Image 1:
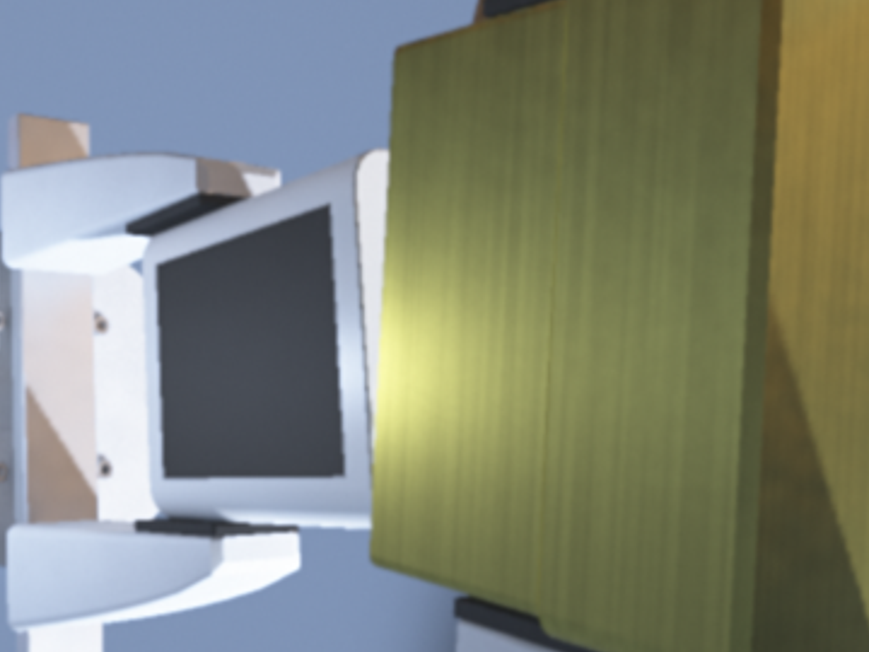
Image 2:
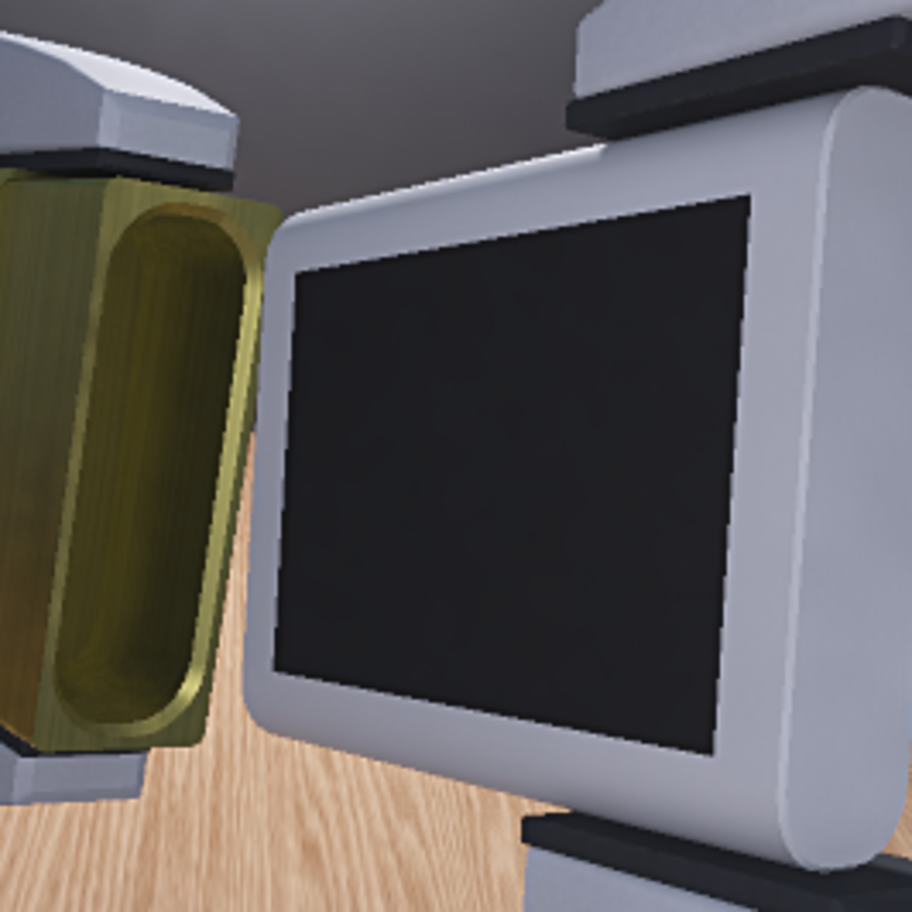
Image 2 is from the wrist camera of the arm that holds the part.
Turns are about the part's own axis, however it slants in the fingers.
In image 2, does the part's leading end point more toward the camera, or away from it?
Away
